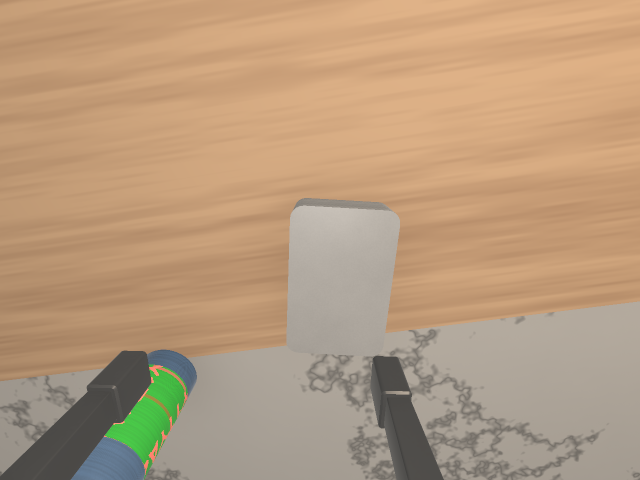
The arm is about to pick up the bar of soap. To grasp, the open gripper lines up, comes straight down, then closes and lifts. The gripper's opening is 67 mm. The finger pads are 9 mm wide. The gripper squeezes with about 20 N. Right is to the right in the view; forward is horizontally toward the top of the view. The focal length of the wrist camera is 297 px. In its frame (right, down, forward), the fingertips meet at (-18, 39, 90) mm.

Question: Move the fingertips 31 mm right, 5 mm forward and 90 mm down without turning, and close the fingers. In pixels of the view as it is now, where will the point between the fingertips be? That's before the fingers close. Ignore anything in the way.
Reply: (343, 255)

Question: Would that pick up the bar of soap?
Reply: Yes

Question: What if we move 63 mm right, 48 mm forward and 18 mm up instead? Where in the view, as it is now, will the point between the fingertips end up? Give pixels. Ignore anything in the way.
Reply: (546, 231)

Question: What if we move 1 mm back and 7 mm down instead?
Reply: (265, 356)
